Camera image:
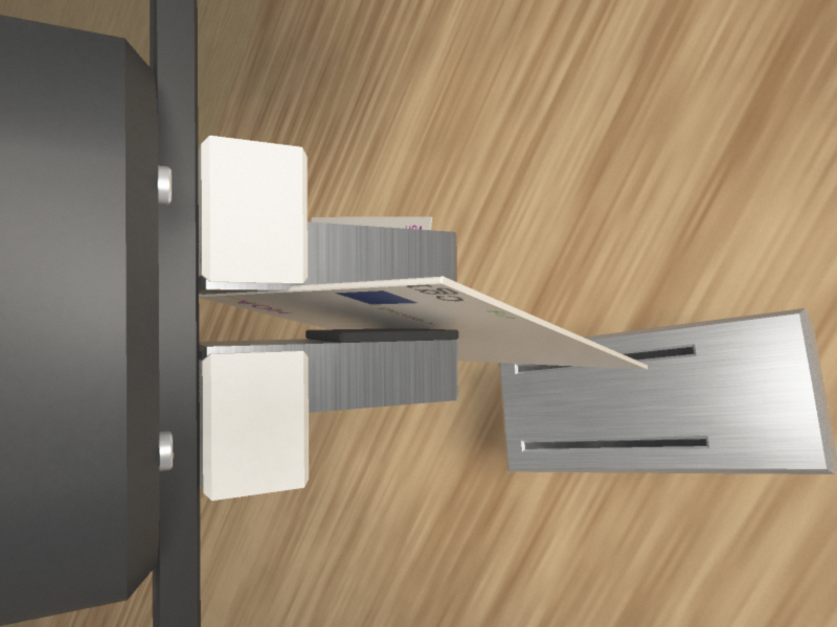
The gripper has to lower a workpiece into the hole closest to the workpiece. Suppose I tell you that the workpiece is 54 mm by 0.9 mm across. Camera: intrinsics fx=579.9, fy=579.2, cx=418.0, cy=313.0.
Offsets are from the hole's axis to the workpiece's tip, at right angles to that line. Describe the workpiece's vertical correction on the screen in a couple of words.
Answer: Move it up
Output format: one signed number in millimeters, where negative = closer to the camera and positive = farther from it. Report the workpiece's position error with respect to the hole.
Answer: 2
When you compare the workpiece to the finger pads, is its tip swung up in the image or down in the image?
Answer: down
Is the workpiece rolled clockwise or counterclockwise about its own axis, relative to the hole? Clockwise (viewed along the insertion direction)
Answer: clockwise
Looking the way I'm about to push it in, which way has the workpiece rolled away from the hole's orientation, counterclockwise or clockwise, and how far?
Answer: Clockwise, 8°.
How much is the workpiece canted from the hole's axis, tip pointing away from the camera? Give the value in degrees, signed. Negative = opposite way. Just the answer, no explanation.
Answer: -2
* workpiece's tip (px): [542, 363]
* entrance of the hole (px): [597, 360]
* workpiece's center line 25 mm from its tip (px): [496, 349]
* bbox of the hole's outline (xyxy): [517, 346, 692, 371]
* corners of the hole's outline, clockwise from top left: [517, 365], [691, 346], [692, 354], [517, 371]
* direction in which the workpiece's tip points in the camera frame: [0.60, 0.20, 0.77]
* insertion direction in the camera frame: [0.59, 0.11, 0.80]
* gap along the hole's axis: 34 mm
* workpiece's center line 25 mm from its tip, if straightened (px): [497, 358]
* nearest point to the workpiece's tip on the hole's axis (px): [552, 354]
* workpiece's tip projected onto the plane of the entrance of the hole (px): [588, 367]
